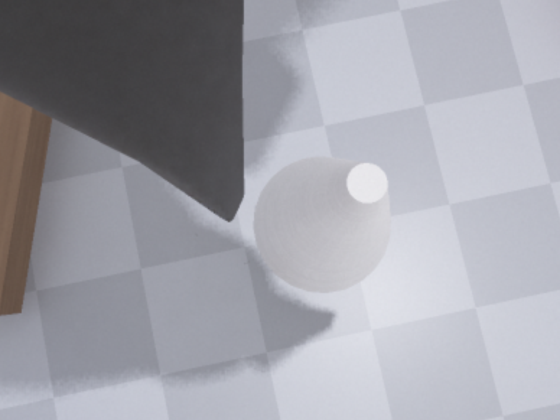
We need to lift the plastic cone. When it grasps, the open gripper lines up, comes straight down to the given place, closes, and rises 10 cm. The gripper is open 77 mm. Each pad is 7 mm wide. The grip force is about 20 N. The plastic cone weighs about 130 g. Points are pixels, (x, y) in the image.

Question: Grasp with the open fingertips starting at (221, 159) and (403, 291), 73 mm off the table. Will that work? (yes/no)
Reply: no
